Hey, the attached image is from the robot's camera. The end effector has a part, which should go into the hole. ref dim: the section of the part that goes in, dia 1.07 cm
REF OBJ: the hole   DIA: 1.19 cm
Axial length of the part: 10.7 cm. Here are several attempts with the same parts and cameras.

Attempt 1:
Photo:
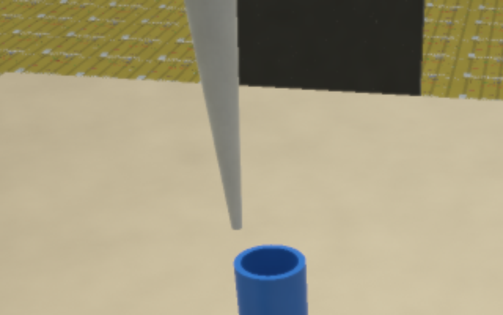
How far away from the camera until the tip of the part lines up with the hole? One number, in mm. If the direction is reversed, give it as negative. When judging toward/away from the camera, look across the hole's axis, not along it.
2
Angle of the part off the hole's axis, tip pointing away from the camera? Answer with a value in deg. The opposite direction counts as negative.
0
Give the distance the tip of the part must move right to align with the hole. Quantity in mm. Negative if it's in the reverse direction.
6
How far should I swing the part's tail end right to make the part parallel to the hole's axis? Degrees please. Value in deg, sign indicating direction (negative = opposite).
1
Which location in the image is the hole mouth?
[269, 261]
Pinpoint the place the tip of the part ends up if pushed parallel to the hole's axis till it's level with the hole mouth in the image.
[240, 269]
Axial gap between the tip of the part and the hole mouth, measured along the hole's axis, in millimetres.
9 mm

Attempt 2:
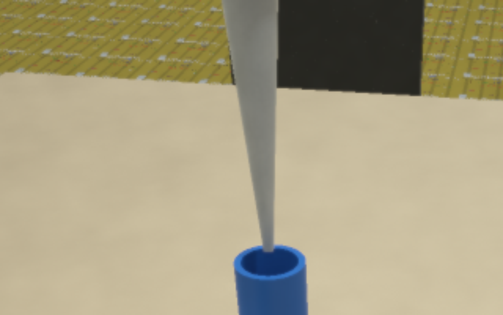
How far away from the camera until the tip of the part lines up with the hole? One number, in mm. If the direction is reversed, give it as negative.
0
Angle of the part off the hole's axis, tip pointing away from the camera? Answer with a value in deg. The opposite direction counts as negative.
0
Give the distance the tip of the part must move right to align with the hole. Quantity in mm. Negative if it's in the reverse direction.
0
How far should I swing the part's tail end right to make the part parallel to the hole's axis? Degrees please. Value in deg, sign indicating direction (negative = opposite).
0
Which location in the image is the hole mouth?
[269, 261]
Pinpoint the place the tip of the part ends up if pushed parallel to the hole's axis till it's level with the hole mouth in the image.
[269, 261]
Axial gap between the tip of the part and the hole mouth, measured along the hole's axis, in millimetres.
3 mm

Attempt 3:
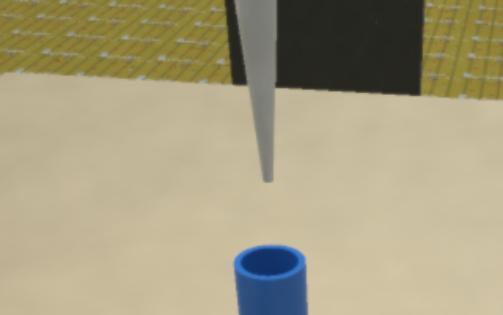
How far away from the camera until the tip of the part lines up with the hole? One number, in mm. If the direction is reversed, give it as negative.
-7
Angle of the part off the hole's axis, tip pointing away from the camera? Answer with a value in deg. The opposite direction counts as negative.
0
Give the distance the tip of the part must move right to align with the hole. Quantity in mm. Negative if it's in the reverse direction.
-1
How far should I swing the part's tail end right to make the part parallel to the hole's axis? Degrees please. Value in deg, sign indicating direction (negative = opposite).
0
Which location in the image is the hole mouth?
[269, 261]
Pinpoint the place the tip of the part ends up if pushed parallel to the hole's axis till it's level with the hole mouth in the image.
[272, 244]
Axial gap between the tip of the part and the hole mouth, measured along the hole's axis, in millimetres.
14 mm

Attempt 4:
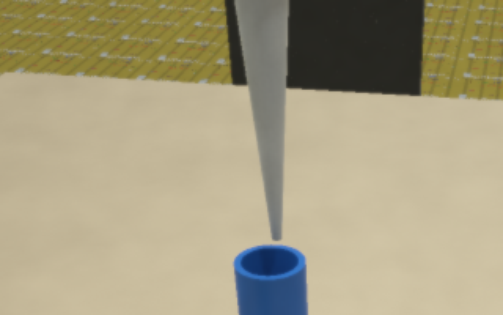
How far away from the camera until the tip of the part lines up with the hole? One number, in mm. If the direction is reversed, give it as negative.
-4
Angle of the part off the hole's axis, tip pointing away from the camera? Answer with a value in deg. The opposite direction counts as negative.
0
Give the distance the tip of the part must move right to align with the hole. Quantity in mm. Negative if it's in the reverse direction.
-2
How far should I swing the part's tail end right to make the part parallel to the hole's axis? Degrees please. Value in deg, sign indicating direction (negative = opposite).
0
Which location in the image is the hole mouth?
[269, 261]
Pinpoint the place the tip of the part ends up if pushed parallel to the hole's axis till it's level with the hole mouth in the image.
[277, 251]
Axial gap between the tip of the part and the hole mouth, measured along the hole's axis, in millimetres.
3 mm

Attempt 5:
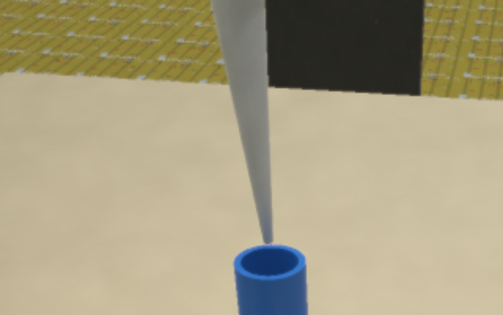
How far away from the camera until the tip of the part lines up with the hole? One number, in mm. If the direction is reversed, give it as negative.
-8
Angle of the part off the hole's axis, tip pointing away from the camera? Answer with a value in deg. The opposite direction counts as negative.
0
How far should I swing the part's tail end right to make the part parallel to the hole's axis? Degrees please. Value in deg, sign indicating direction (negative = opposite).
3
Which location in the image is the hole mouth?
[269, 261]
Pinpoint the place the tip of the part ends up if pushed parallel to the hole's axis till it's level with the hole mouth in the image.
[268, 242]
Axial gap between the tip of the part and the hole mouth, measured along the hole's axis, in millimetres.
0 mm

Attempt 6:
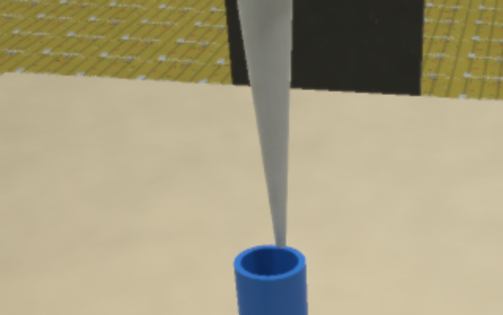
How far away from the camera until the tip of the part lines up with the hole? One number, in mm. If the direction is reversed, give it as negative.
-2
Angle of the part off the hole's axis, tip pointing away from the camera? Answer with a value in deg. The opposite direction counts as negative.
0
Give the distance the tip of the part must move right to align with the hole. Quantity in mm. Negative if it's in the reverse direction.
-2
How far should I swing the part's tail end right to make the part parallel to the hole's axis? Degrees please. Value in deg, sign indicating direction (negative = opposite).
0
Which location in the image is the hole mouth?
[269, 261]
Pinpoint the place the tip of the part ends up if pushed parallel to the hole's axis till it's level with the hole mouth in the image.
[281, 256]
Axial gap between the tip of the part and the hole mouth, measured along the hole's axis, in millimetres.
2 mm

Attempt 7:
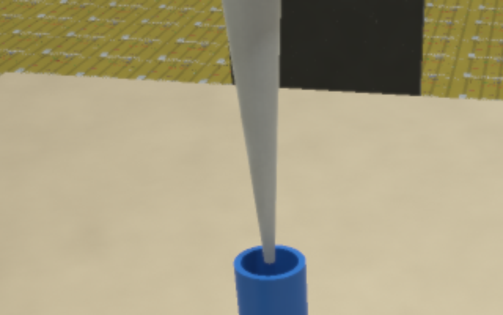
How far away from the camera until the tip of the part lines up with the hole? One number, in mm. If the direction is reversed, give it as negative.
0
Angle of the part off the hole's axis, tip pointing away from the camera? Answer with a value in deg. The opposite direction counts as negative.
0
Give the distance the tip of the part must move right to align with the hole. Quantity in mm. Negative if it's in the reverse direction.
0
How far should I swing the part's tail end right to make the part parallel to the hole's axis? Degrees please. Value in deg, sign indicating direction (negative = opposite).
0
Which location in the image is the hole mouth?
[269, 261]
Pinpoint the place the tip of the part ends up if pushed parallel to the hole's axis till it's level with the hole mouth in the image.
[269, 261]
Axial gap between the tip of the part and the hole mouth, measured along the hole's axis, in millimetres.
0 mm

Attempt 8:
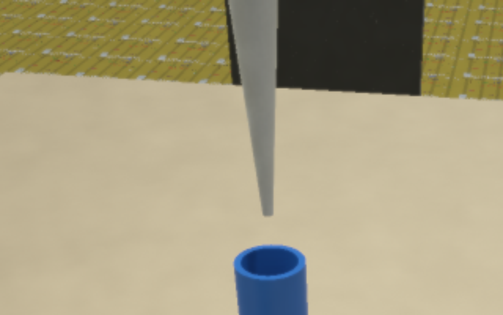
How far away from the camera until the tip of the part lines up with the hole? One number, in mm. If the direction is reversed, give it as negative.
0
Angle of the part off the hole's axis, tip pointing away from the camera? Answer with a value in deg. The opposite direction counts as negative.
0
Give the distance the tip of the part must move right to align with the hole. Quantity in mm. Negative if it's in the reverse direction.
0
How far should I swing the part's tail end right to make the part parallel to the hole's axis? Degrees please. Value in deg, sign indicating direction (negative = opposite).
0
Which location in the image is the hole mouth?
[269, 261]
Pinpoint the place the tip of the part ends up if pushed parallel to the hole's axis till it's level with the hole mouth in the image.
[271, 261]
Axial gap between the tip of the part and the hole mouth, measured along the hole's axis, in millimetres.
10 mm
